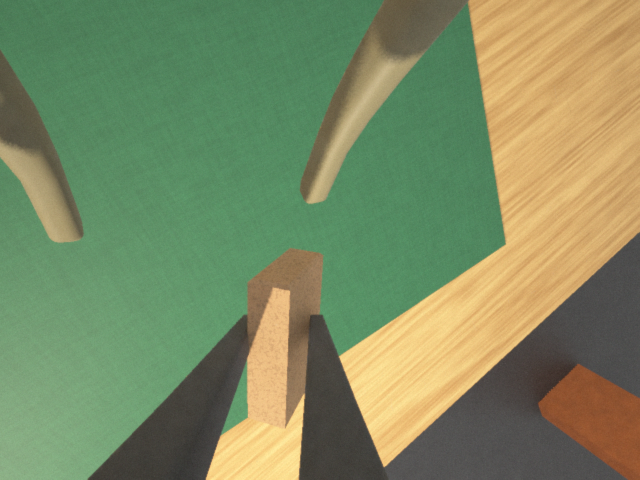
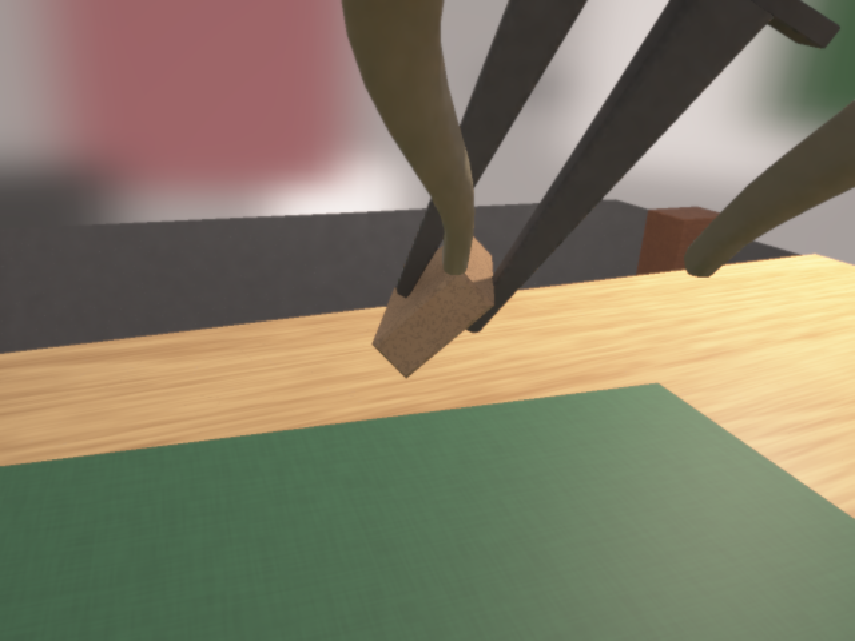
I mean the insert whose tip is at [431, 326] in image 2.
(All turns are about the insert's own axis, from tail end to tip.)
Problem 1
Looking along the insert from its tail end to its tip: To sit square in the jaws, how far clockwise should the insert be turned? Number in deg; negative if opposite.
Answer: 18
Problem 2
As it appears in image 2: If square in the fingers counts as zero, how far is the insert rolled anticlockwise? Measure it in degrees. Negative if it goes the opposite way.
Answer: -18
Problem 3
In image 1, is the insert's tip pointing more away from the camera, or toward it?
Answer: Toward
